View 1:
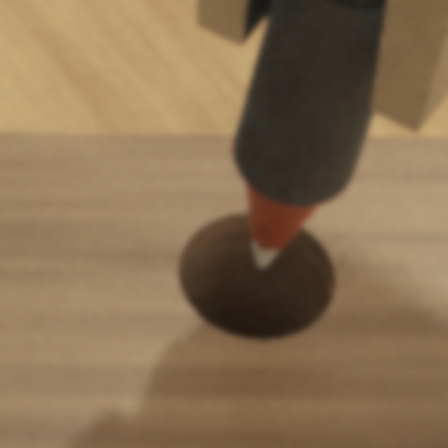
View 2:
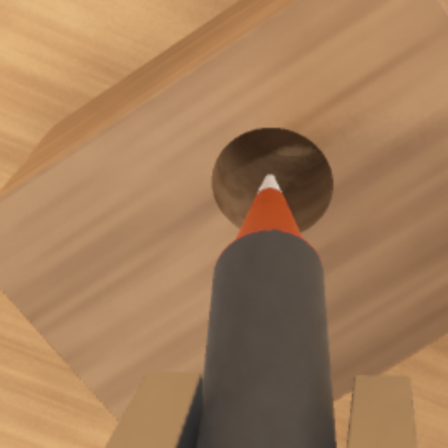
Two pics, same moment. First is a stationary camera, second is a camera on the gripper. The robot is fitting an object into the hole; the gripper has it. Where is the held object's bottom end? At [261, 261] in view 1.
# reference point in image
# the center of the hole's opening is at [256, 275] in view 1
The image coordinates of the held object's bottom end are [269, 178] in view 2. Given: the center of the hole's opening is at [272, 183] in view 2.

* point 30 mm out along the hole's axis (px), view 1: [276, 149]
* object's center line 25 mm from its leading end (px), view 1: [288, 174]
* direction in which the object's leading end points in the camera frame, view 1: [-0.07, 0.55, 0.83]
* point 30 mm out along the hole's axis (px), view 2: [251, 269]
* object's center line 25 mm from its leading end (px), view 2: [268, 256]
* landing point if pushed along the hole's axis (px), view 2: [270, 175]
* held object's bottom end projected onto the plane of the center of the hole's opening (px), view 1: [260, 266]
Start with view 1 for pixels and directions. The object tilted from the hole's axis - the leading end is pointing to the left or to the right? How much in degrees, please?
4 degrees left
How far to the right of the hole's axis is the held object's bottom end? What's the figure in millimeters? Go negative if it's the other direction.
0
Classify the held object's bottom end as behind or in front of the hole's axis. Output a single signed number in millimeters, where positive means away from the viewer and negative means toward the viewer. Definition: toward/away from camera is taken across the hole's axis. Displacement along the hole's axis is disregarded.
2
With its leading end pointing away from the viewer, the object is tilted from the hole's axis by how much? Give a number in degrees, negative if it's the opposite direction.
6
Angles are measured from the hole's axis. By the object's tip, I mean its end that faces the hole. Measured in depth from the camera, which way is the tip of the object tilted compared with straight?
Away from the camera
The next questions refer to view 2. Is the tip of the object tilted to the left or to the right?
The tip is tilted to the left.
